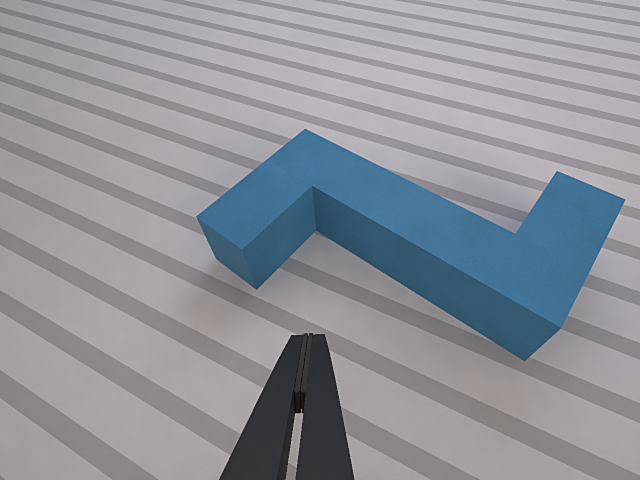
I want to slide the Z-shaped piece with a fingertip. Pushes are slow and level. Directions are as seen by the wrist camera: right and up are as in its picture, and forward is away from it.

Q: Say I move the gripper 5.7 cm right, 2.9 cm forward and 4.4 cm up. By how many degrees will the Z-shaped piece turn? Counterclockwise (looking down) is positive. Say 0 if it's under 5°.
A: 15

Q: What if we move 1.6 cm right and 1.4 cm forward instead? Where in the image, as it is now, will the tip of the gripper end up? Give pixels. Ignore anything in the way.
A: (349, 332)

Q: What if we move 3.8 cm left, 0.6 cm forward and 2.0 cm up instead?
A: (213, 286)

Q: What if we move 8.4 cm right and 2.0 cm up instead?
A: (532, 288)

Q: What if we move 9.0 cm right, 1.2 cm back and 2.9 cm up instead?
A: (565, 265)
